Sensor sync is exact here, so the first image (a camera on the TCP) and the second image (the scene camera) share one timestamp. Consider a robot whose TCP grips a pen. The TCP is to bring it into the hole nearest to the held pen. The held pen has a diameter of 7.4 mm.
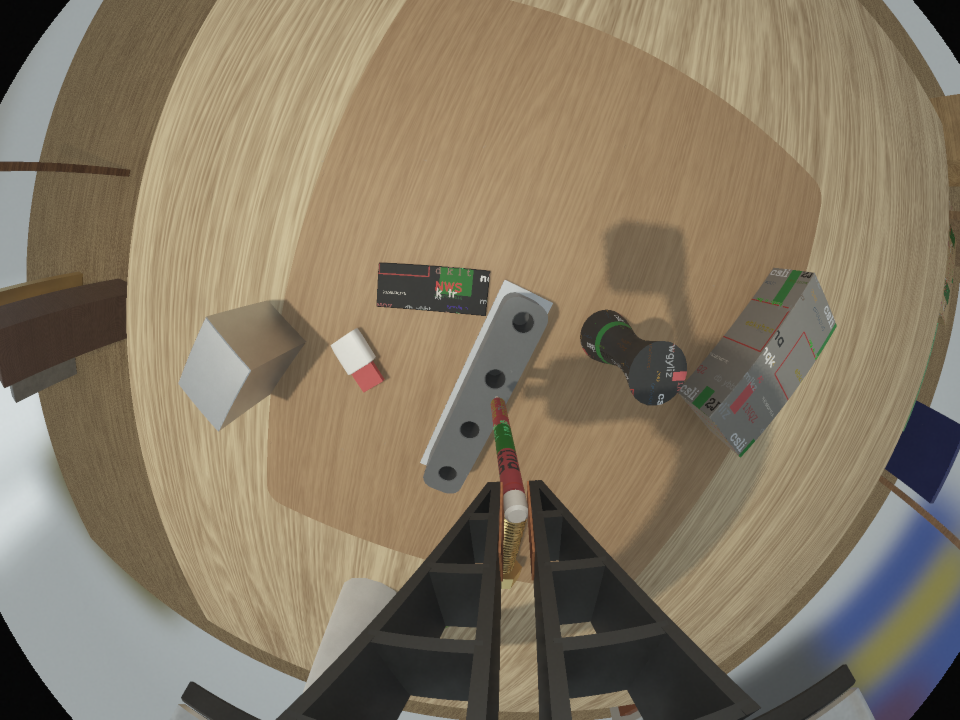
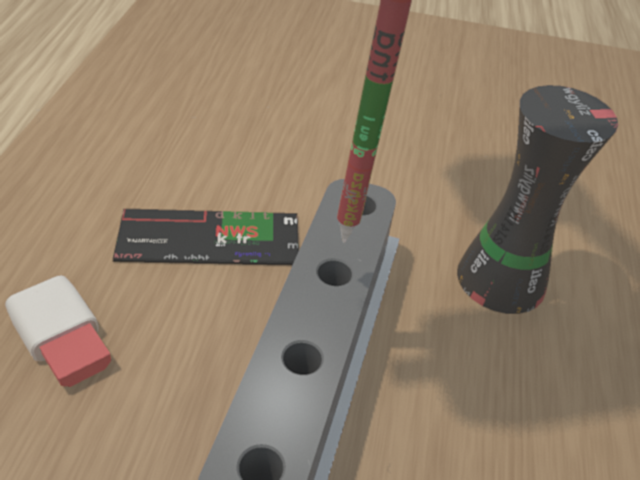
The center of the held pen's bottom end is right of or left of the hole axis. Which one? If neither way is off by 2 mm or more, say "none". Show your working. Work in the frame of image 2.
Leading end at (343, 242), hole at (334, 272)
Gap along the axis ≈ 17.7 mm
Pushed straight in, it lands at (337, 279)
Its miss has a component of 4.1 px right
Scale that way ≈ 2.97 px/mm
Offset = 4.1 / 2.97 = 1.4 mm
Final answer: none
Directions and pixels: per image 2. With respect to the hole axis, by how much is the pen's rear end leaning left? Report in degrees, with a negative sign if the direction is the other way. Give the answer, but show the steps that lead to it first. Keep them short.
Leading end at (343, 242)
50 mm back along its center line: (372, 109)
If it were straight, that would be at (364, 110)
The difference has a component of 8.1 px right
At about 3.75 px/mm, that's 8.1 / 3.75 = 2.2 mm
Its rear end leans asin(2.2 / 50) = 3° that way, so its leading end points left
Final answer: -3
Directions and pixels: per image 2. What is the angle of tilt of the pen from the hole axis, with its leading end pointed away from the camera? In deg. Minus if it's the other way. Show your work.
Leading end at (343, 242)
50 mm back along its center line: (372, 109)
If it were straight, that would be at (364, 110)
The difference has a component of 1.9 px farther from the camera
At about 2.12 px/mm, that's 1.9 / 2.12 = 0.9 mm
Its rear end leans asin(0.9 / 50) = 1° that way, so its leading end points closer to the camera
Final answer: -1
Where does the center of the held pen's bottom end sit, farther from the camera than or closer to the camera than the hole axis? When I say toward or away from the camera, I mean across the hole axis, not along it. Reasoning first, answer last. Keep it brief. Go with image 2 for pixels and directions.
Image 2: leading end at (343, 242), hole at (334, 272)
Image 1: leading end at (496, 396), hole at (495, 379)
Let g be the gap along the axis, d the offset away from image 2's camera, and s the offset to the right in image 2
s ≈ 1.4 mm
In image 2 it looks 9.7 mm out along the axis: 0.68 g + 0.73 d = 9.7
In image 1 it looks 9.2 mm out along the axis: 0.34 g - 0.89 d + 0.3 s = 9.2
Solving: g = 17.6 mm, d = -3.1 mm
Final answer: Closer
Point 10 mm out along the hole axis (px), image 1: (495, 385)
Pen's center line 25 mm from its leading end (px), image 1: (500, 416)
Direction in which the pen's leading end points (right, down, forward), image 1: [-0.05, -0.27, 0.96]
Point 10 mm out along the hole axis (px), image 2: (338, 251)
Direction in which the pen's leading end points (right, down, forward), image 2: [-0.13, 0.71, 0.69]
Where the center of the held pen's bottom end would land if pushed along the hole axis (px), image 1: (496, 385)
